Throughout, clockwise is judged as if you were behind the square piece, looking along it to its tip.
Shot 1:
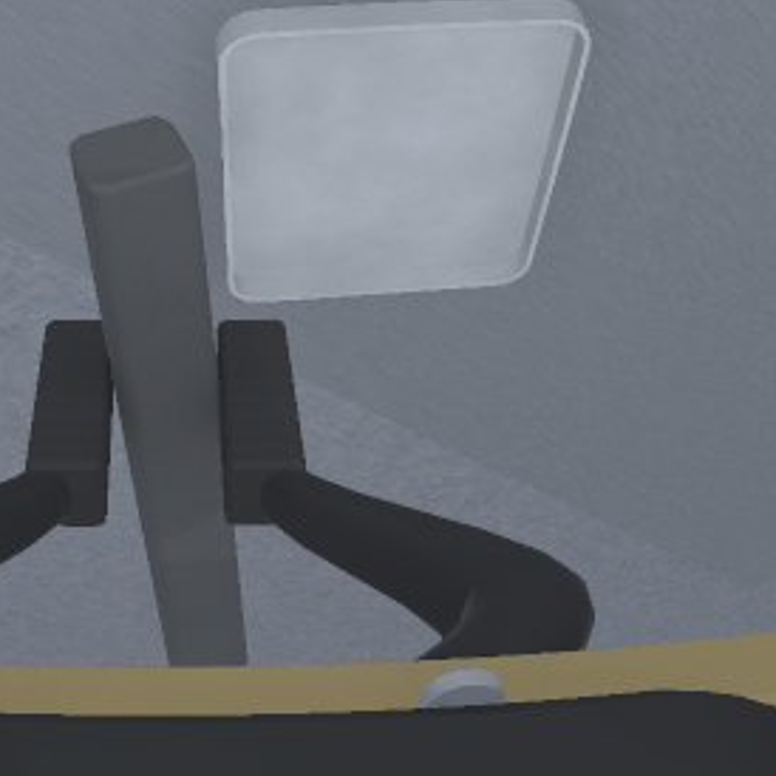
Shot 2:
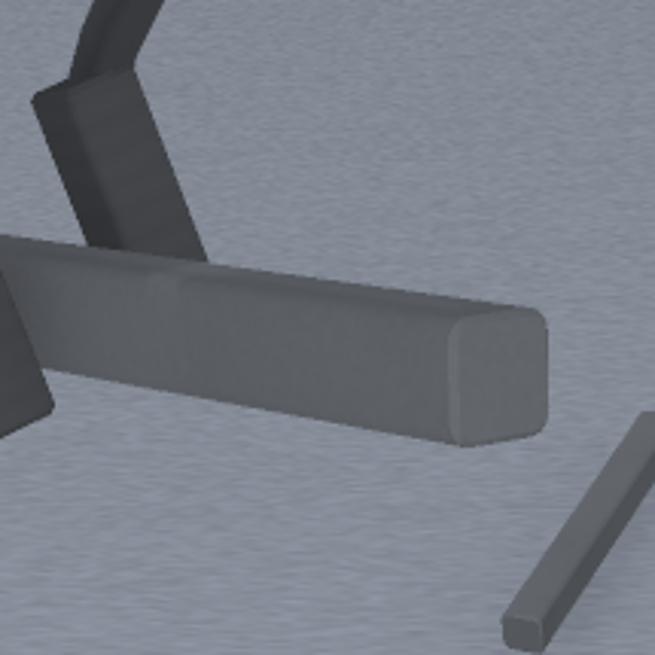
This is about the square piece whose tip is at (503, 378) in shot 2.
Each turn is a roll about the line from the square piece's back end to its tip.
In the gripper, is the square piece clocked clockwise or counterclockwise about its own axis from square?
counterclockwise
